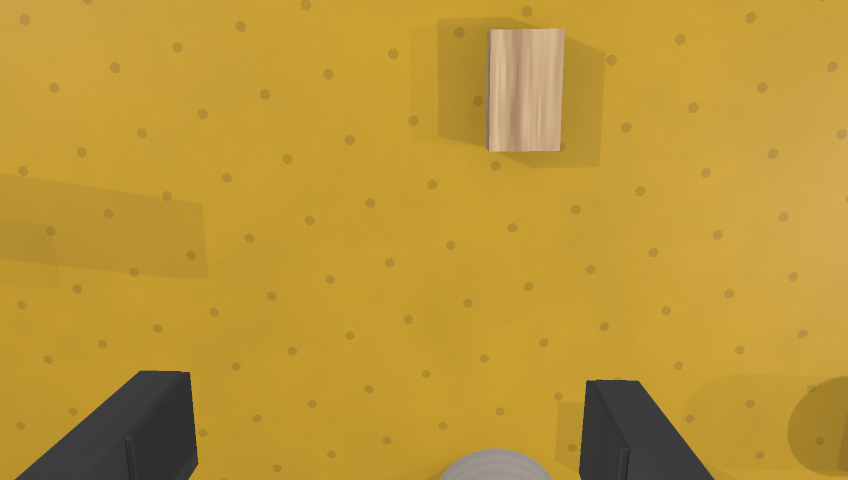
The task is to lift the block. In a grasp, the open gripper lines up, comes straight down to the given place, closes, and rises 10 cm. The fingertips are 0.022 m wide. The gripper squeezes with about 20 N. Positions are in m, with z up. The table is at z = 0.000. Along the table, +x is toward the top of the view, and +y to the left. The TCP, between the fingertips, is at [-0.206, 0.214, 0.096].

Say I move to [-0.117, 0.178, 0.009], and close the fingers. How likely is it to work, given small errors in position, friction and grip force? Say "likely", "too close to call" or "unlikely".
likely

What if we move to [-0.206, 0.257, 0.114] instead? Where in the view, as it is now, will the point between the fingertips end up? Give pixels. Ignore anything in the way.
[154, 472]

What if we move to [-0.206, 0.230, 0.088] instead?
[323, 403]

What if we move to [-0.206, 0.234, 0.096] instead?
[299, 421]

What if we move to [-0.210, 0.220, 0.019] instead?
[389, 312]

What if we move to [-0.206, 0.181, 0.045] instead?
[515, 332]
